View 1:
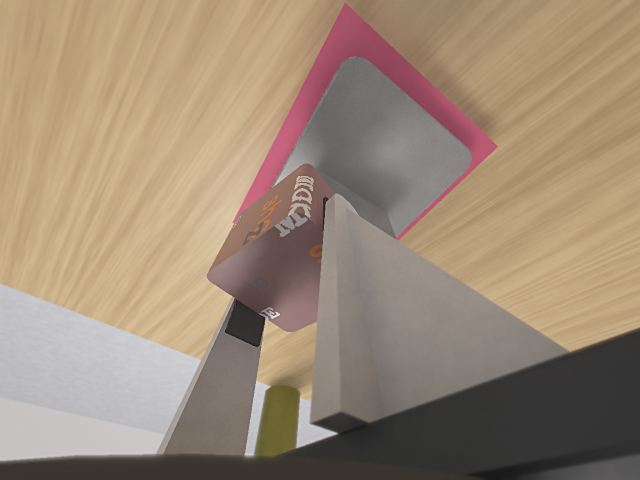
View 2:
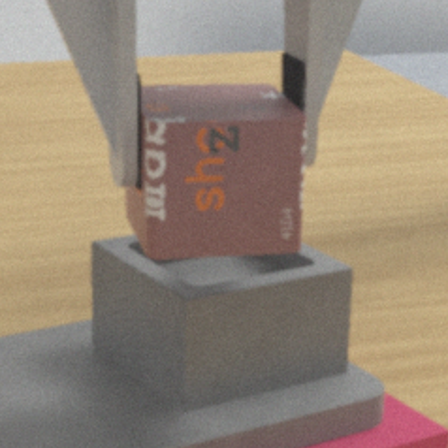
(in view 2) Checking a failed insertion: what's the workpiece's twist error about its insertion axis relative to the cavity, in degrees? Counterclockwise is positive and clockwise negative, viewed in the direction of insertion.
-19°
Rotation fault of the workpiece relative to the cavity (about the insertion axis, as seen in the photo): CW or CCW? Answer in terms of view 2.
CW
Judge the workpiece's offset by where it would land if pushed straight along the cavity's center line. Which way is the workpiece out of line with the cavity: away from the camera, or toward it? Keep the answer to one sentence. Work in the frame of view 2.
It is out of line toward the camera.
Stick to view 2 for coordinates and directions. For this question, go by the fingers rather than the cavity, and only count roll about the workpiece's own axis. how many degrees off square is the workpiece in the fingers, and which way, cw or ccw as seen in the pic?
8° cw
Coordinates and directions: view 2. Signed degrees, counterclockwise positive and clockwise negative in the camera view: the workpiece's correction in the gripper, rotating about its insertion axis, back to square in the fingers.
8°
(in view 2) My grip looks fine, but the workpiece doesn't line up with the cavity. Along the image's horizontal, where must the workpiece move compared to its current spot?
To the right of it.
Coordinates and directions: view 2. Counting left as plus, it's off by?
2.7 mm
